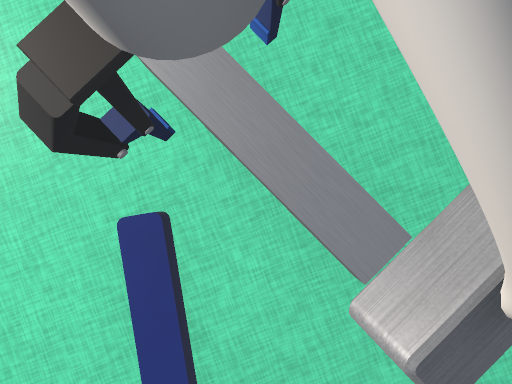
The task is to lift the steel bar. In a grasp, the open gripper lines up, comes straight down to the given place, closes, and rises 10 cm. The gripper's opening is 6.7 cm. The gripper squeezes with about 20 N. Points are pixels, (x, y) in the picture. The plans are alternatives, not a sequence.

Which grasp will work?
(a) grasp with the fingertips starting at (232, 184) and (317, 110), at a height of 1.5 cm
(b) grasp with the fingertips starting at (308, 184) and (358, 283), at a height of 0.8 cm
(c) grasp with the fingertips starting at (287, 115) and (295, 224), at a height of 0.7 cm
(a)

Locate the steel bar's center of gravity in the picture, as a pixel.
(271, 147)
